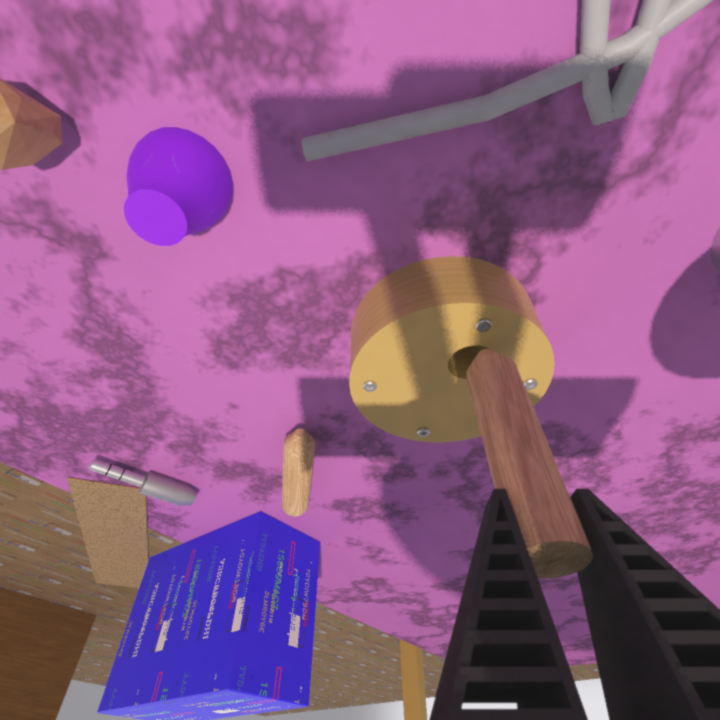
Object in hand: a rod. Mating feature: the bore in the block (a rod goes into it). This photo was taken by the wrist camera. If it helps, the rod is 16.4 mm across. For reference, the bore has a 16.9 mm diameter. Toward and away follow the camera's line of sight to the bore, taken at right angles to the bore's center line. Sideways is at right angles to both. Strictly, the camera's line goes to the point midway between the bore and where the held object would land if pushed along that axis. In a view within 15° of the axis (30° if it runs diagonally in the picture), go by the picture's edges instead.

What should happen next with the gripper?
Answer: Swing the rod's tail end 6° away from the camera, pivoting on its leading end. Shift the rod 5.2 mm left and 3.8 mm away from the camera. Then push it straight in.
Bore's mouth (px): (471, 362)
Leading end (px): (485, 355)
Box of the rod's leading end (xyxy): [477, 349, 493, 360]
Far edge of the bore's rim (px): (475, 378)
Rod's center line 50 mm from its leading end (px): (524, 473)
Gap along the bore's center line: 1.6 mm
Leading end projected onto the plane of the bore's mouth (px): (484, 351)
